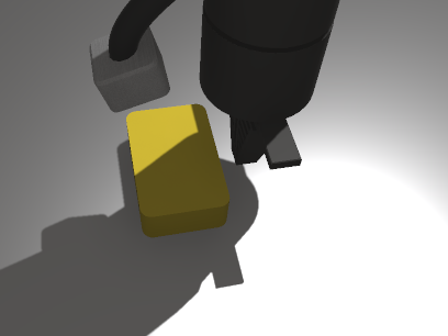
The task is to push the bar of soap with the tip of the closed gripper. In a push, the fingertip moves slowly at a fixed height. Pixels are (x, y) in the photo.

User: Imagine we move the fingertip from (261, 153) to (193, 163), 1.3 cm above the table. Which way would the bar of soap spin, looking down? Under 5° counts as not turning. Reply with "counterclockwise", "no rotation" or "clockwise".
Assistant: no rotation
